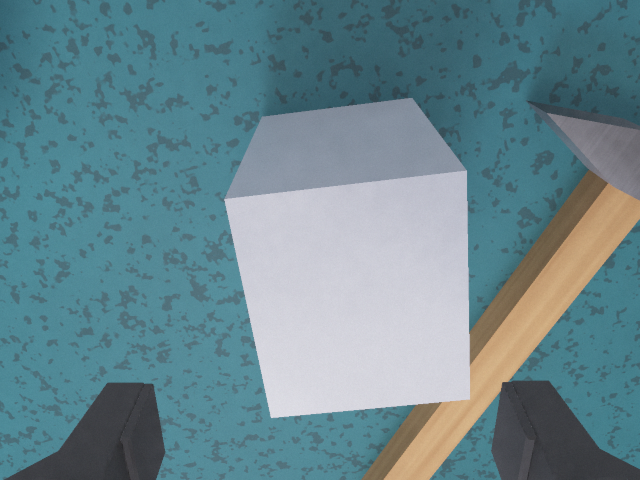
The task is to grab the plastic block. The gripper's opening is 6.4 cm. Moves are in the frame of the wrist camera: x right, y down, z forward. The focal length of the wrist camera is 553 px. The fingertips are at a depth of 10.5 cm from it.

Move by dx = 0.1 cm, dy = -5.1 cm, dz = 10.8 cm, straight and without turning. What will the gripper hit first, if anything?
The plastic block

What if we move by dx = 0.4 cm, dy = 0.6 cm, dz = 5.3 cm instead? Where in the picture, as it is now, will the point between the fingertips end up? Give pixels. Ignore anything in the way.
(338, 379)

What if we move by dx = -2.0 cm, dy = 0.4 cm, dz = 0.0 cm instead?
(223, 440)

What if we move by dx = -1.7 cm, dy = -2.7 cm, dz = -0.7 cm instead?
(231, 276)

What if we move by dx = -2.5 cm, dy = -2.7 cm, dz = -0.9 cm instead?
(184, 276)
